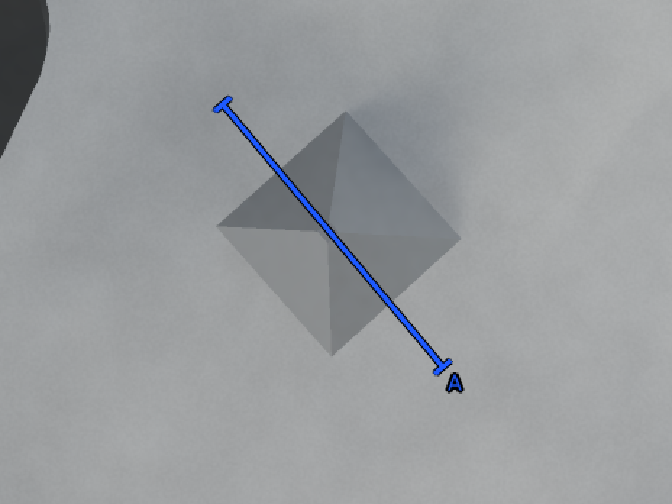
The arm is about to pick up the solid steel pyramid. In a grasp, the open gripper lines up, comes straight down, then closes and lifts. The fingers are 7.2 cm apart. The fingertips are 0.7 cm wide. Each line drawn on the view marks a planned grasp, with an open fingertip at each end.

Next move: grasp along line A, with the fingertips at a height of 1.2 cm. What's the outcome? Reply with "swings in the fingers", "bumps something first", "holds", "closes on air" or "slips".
slips
